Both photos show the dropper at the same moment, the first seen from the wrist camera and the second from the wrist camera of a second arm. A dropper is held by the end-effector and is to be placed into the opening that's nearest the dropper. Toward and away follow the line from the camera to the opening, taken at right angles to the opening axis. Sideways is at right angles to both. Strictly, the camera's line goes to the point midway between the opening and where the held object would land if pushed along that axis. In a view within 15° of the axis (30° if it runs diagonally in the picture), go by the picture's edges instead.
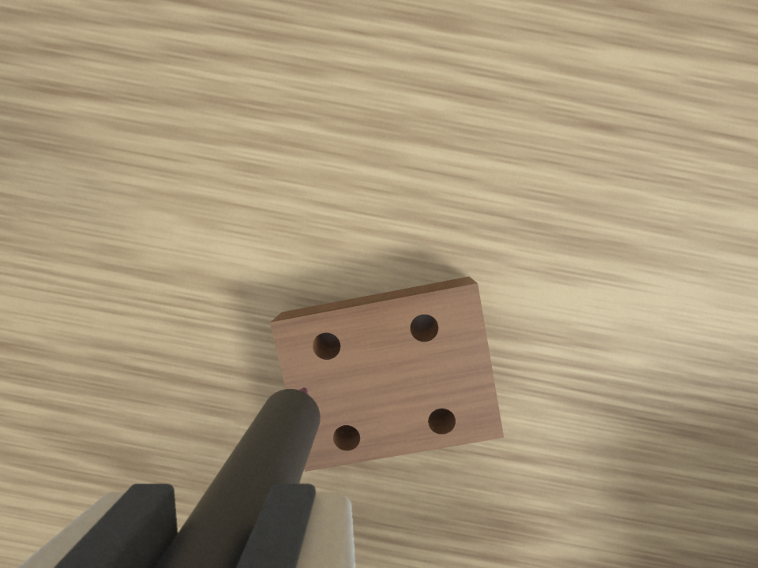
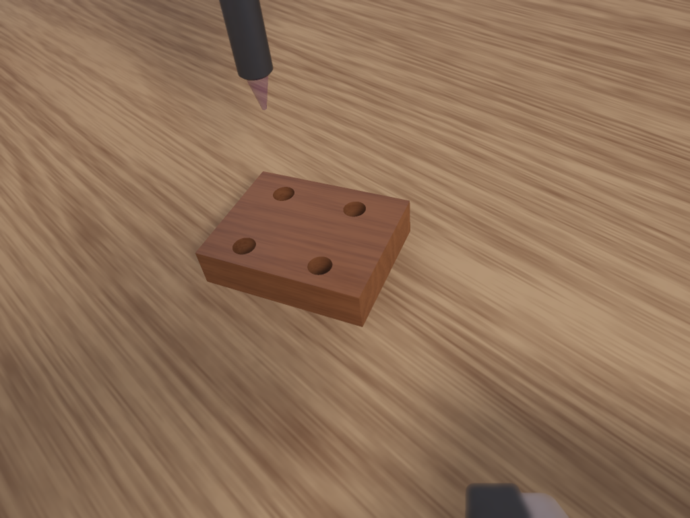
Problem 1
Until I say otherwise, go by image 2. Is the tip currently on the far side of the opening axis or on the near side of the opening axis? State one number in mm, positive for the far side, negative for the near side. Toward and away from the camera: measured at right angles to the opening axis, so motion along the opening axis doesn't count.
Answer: 0.2
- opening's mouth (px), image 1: [326, 346]
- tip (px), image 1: [304, 390]
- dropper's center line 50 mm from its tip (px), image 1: [246, 506]
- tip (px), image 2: [264, 108]
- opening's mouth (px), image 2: [283, 193]
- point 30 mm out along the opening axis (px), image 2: [270, 137]
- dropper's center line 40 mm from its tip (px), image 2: [240, 5]
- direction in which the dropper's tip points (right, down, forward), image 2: [0.10, 0.70, 0.71]
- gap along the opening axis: 43.2 mm
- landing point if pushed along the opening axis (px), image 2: [283, 193]
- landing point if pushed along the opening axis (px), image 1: [326, 345]
